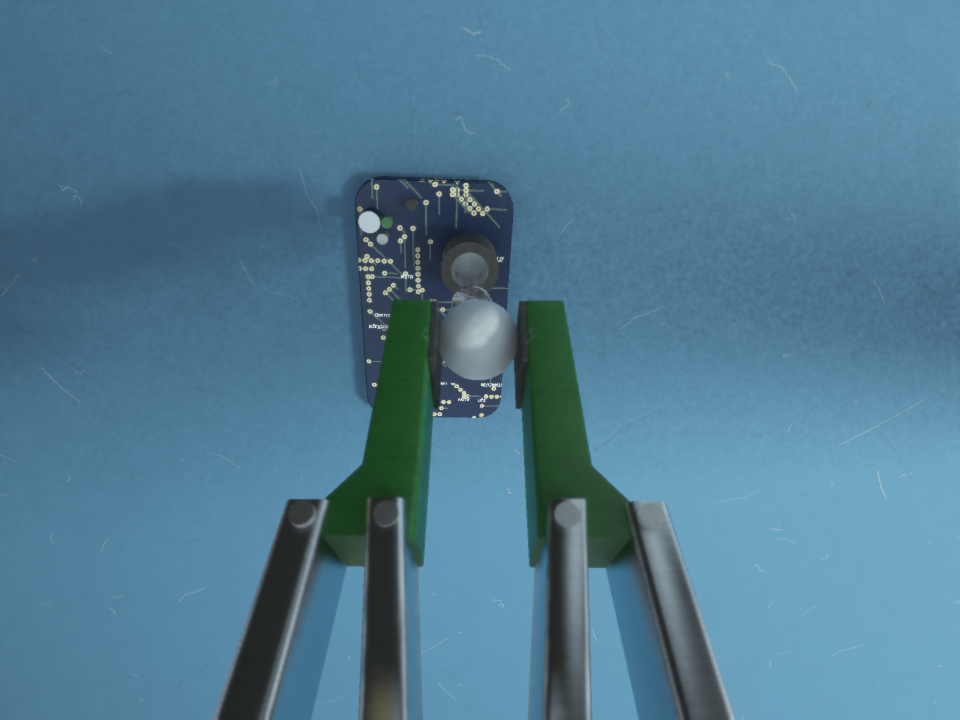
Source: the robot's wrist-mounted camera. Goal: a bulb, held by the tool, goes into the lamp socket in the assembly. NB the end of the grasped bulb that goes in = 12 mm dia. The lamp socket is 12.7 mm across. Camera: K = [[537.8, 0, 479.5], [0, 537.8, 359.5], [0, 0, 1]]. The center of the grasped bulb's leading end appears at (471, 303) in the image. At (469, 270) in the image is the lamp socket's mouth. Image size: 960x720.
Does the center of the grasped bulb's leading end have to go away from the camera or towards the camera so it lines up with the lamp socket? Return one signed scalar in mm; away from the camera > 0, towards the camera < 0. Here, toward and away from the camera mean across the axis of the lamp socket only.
0.0
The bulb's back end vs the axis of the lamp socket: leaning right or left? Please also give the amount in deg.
3 deg right
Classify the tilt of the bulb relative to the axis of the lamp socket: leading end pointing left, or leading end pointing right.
Left
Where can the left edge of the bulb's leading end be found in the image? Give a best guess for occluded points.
(451, 305)
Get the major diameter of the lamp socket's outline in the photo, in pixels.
37
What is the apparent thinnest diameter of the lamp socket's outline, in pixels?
35
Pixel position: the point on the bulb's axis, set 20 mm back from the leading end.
(476, 331)
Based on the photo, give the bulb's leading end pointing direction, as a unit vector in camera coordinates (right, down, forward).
[-0.08, -0.45, 0.89]
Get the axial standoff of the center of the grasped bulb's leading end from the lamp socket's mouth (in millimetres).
31.0
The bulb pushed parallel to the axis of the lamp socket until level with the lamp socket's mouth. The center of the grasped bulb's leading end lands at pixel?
(469, 270)
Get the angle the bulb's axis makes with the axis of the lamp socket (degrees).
3
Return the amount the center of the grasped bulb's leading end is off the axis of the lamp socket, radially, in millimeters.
0.1
